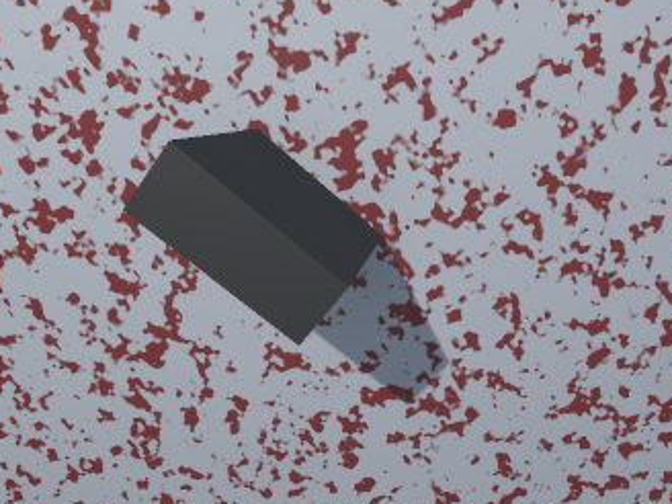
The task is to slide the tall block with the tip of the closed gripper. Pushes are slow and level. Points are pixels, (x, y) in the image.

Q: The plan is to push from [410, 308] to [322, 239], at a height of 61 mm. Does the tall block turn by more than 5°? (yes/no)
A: yes

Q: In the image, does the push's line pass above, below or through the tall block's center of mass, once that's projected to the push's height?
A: Above it

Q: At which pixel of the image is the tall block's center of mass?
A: [276, 225]
